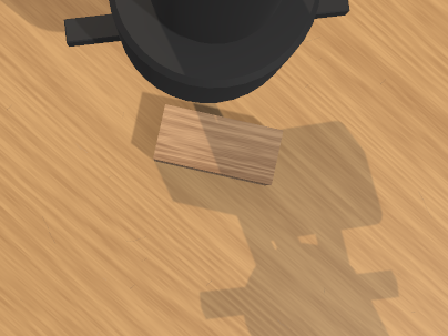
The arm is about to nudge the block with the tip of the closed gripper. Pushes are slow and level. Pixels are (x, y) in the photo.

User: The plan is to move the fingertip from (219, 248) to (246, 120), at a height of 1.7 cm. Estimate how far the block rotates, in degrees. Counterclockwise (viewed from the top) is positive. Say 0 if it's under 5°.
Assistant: 49
